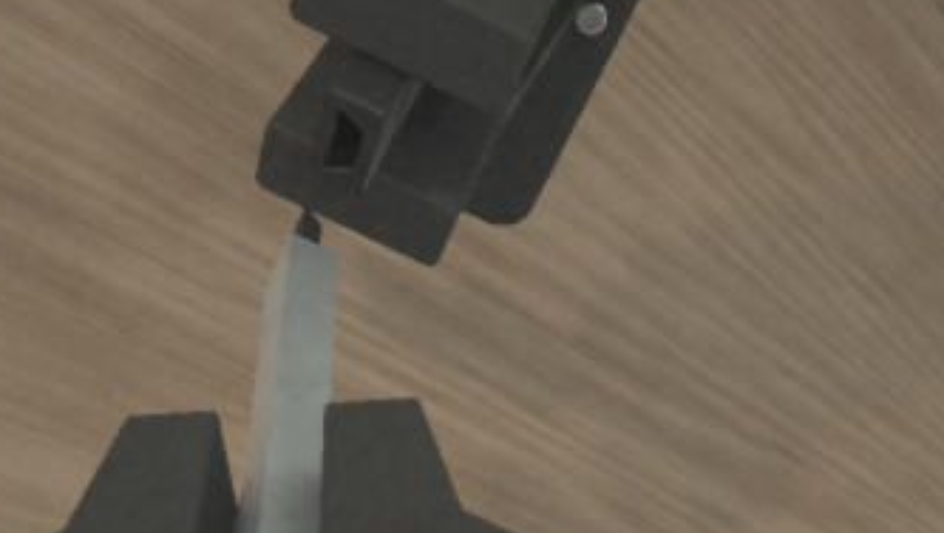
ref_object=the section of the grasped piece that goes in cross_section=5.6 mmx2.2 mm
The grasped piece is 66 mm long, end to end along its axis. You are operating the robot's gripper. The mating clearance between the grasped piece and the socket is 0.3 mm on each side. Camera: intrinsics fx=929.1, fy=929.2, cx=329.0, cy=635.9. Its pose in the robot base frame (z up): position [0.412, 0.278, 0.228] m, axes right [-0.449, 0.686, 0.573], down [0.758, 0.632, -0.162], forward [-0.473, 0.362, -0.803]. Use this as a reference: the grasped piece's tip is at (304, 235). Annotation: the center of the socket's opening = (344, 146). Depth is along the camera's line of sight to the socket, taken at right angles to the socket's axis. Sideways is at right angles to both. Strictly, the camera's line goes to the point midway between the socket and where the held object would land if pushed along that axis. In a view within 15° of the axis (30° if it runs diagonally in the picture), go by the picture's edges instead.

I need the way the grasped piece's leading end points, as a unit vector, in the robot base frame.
[-0.89, -0.21, -0.41]

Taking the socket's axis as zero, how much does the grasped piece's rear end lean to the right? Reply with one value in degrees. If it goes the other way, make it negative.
+11

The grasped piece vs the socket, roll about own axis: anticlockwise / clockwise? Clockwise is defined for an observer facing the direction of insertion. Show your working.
Across its leading end, its midline runs from (294, 230) to (314, 239)
Matched to the socket, that would run from (293, 232) to (314, 238)
So it's rolled about 8° clockwise
Answer: Clockwise

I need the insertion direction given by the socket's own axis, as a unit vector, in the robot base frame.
[-0.99, -0.11, -0.05]

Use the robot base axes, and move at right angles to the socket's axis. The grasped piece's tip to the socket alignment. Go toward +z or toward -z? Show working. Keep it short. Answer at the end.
Move to the right ≈ -1.1 mm, along [-0.11, 0.97, 0.20]
Move away from the viewer ≈ -4.5 mm, along [0.03, 0.21, -0.98]
z: -1.1 × 0.2 + -4.5 × -0.98 = 4.2 mm
Answer: +z

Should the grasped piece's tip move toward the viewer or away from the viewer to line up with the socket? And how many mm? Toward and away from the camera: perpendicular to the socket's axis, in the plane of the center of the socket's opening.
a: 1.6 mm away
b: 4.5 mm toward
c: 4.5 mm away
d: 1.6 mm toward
b

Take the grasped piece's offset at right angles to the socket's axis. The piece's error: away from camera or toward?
Away from the camera.

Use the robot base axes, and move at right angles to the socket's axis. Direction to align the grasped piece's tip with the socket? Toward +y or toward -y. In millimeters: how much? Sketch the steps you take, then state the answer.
Move to the right ≈ -1.1 mm, along [-0.11, 0.97, 0.20]
Move away from the viewer ≈ -4.5 mm, along [0.03, 0.21, -0.98]
y: -1.1 × 0.97 + -4.5 × 0.21 = -2.0 mm
Answer: -y, 2.0 mm

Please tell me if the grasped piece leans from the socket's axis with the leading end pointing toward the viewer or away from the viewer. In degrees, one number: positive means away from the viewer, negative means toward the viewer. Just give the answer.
+20

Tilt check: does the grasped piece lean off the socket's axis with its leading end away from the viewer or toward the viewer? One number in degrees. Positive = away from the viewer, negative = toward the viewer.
+20
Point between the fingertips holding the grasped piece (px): (280, 473)
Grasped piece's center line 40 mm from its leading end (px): (283, 481)
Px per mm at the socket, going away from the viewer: 8.6
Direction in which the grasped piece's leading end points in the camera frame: [0.02, -0.74, 0.67]
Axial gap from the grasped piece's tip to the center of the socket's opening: 8.8 mm
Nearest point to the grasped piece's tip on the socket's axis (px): (313, 196)
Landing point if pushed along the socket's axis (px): (333, 185)
